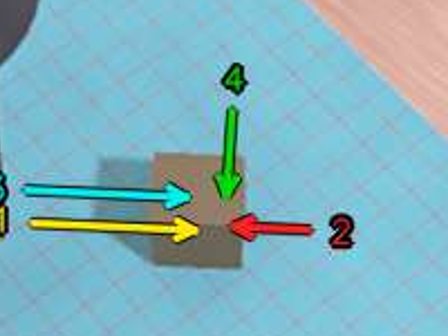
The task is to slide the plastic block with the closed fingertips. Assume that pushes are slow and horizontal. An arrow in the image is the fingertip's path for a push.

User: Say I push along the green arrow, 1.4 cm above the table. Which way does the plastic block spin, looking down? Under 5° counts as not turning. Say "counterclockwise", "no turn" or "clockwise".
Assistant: clockwise
